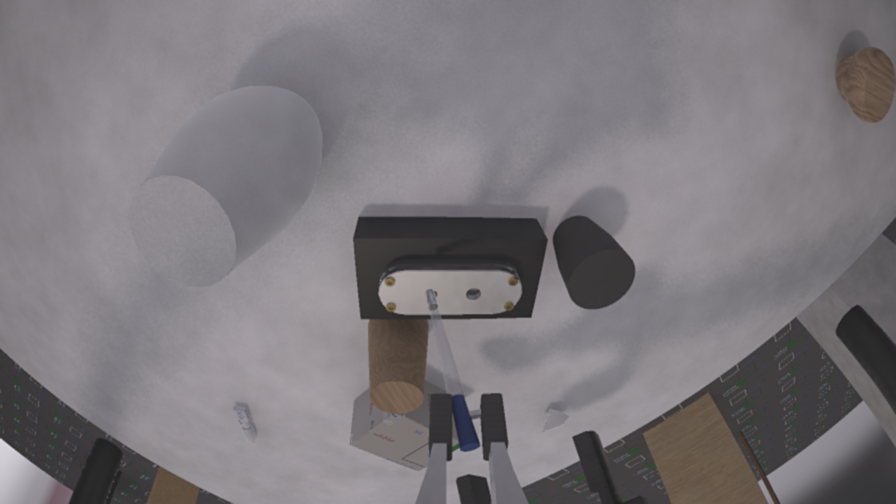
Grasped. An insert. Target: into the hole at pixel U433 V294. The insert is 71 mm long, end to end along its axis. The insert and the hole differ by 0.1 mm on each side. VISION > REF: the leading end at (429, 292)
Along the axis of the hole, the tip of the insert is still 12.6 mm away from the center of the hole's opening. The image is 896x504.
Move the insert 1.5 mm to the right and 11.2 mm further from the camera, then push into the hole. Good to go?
No. Swing the insert's rear end 8° to the left and 8° nearer to the camera, pivoting on its leading end. Then make that move, and guide it straight in.
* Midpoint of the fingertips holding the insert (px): (466, 402)
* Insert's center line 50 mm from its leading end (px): (455, 393)
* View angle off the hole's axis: 38°
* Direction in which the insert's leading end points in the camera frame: [-0.21, -0.64, 0.74]
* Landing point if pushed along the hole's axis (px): (428, 274)
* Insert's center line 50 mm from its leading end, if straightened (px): (435, 384)
